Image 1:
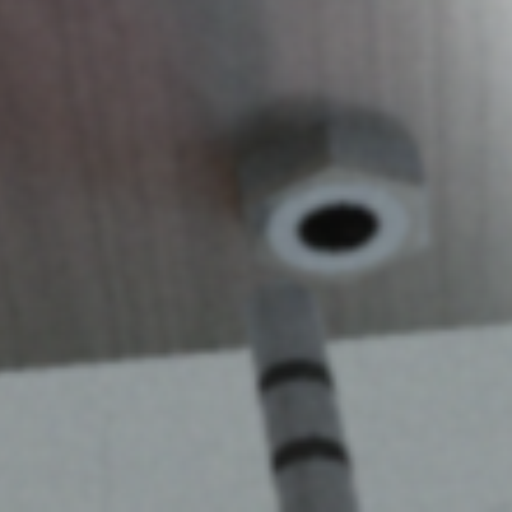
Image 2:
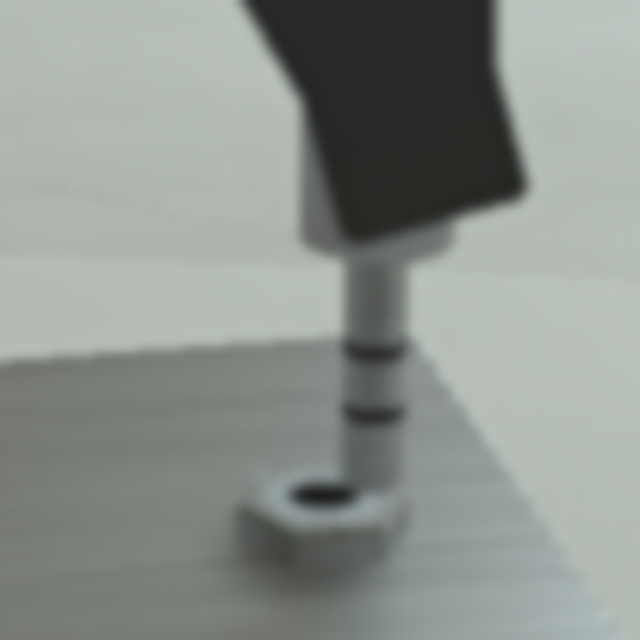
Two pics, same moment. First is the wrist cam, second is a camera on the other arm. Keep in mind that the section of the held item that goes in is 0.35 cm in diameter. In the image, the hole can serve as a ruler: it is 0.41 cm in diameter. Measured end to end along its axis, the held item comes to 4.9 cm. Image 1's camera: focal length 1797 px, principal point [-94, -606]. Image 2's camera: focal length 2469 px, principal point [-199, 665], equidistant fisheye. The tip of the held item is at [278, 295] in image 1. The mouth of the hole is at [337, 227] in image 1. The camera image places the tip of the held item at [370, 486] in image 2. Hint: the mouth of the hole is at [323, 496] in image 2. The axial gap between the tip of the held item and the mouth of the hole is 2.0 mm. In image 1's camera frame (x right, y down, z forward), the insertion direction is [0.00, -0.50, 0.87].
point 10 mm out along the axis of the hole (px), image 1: [385, 435]
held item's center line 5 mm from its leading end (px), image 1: [298, 398]
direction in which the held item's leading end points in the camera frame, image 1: [0.00, -0.50, 0.87]
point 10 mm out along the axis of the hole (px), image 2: [326, 325]
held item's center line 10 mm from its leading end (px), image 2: [375, 310]
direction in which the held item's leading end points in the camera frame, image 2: [0.07, 0.87, 0.48]
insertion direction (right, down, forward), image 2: [0.07, 0.87, 0.48]
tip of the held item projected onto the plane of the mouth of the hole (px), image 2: [369, 519]
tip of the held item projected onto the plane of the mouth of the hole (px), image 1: [271, 257]

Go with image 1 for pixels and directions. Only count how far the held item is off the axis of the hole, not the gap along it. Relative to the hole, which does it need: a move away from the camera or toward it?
toward

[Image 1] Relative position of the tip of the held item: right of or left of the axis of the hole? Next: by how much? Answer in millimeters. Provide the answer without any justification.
3.4 mm left

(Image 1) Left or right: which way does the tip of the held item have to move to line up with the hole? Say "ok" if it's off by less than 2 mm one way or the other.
right
